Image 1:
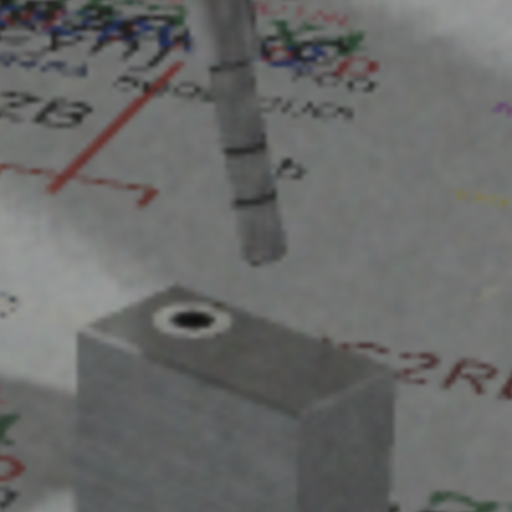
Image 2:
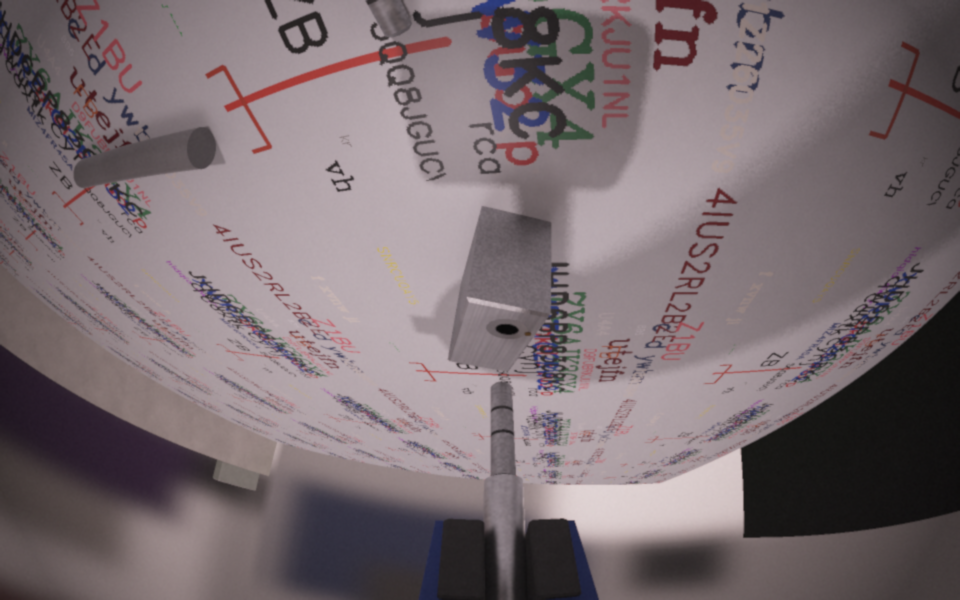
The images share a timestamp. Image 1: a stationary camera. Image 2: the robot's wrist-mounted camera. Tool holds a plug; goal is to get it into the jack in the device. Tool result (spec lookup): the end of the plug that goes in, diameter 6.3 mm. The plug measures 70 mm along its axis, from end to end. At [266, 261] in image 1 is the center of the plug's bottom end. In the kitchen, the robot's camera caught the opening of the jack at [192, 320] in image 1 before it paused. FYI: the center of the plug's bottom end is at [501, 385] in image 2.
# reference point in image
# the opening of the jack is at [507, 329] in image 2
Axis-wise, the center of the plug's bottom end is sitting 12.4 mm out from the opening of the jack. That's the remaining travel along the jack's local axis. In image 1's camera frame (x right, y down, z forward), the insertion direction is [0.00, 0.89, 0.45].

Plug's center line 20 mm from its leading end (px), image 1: [241, 127]
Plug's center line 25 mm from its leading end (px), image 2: [503, 463]
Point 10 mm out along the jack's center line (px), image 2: [503, 362]
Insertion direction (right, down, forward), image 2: [0.12, -0.83, 0.54]
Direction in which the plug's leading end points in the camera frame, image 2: [0.01, -0.64, 0.77]
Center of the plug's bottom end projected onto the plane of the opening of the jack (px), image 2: [504, 347]
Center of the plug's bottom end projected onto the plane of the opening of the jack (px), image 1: [263, 338]
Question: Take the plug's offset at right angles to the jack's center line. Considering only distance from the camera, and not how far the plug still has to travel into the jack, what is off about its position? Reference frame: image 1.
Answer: It is too close to the camera
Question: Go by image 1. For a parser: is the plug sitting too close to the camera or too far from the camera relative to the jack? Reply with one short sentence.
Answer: It is too close to the camera.
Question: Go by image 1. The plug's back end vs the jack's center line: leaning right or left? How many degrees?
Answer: 12 degrees left
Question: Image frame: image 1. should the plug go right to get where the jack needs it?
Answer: no
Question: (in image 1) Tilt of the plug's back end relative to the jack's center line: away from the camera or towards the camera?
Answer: Away
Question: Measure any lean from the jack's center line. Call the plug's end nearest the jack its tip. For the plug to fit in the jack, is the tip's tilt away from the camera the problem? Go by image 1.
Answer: No
